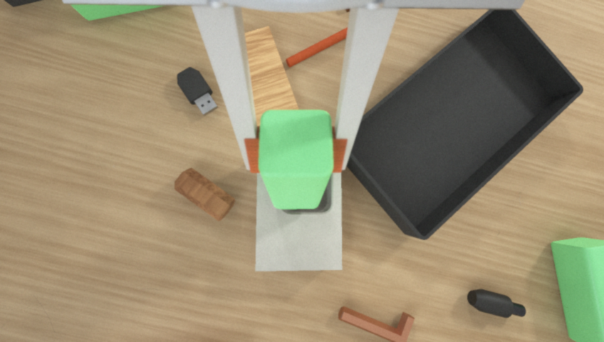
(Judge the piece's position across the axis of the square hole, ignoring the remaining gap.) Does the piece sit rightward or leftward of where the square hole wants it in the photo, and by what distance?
Leftward, 7.2 mm
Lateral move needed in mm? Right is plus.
7.2 mm
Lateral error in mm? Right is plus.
-7.2 mm
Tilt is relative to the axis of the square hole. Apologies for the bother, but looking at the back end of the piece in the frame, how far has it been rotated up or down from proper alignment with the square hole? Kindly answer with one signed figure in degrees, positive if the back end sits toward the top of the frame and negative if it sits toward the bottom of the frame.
+12°
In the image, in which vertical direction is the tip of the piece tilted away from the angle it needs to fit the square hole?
Down
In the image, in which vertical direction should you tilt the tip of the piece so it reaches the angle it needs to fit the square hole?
Up
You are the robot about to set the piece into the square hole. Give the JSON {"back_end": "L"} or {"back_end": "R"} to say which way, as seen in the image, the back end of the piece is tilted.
{"back_end": "L"}
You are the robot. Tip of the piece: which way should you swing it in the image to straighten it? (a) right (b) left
b
